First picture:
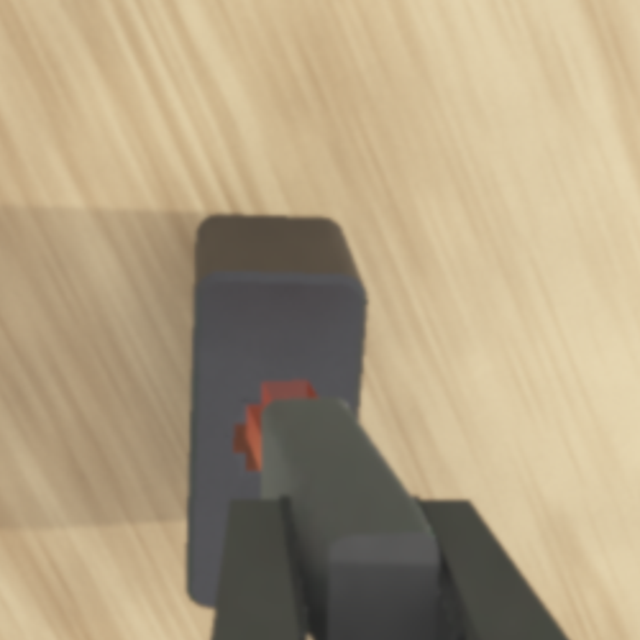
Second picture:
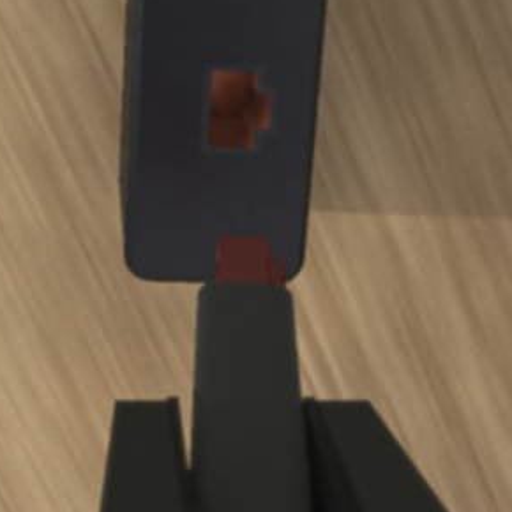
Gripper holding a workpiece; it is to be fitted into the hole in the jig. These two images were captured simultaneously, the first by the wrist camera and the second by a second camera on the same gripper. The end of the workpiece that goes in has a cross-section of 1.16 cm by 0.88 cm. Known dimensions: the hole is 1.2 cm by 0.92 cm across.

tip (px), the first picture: (284, 419)
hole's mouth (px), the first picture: (267, 439)
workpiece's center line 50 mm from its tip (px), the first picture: (369, 581)
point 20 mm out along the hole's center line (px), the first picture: (274, 500)
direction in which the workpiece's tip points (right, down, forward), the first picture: [-0.11, -0.15, 0.98]
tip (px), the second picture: (241, 273)
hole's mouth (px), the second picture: (232, 109)
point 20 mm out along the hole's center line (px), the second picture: (249, 152)
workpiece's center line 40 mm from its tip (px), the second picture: (245, 473)
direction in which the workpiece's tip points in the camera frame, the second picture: [0.11, -0.39, 0.91]
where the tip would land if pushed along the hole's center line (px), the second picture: (222, 207)
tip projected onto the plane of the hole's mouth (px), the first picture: (274, 352)
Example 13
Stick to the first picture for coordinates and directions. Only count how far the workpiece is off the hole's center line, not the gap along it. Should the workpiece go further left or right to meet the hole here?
left
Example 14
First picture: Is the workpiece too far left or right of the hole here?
right
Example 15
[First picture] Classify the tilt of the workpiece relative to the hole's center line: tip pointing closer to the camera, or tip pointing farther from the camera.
farther
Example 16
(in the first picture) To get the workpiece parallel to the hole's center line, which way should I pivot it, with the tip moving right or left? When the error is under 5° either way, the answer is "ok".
right
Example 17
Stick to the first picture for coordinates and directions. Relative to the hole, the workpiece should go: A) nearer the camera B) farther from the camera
B
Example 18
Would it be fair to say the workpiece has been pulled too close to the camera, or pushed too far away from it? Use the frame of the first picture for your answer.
pulled
